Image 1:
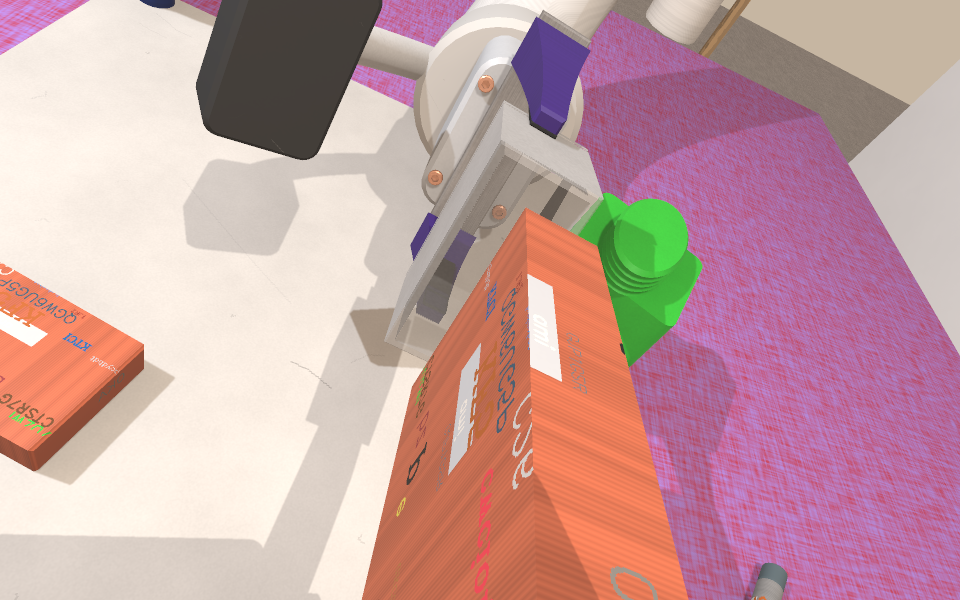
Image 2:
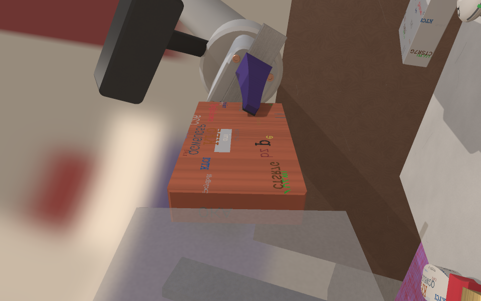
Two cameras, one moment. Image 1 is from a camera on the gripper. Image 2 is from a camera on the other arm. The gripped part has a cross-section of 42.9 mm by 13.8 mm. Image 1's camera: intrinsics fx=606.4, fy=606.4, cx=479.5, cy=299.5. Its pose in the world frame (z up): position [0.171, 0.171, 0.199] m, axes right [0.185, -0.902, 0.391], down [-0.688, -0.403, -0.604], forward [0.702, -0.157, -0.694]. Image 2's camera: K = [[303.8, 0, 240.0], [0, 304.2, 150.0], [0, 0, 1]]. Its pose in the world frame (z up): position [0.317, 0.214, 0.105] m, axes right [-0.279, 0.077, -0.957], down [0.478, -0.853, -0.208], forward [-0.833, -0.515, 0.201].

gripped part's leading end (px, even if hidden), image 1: [497, 319]
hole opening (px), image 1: [485, 276]
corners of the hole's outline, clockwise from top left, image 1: [504, 154], [590, 203], [469, 375], [394, 340]
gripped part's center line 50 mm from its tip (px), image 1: [484, 563]
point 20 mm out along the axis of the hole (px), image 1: [479, 331]
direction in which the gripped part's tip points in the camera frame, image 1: [0.05, -0.51, 0.86]
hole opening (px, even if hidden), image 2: [240, 240]
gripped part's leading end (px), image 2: [236, 208]
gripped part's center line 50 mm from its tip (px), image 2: [239, 136]
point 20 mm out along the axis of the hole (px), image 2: [241, 194]
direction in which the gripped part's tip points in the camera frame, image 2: [-0.01, 0.50, -0.87]
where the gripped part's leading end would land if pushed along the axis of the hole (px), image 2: [235, 247]
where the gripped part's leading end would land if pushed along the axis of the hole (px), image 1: [499, 277]
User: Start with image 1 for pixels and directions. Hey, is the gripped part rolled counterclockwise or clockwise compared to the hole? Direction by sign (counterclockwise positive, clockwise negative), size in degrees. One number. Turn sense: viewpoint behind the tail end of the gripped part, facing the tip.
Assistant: 0
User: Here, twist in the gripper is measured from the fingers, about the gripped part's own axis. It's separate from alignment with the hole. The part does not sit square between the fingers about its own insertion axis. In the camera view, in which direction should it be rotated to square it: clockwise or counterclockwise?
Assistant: Counterclockwise
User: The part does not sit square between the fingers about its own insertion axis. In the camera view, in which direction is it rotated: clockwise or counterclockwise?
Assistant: Clockwise
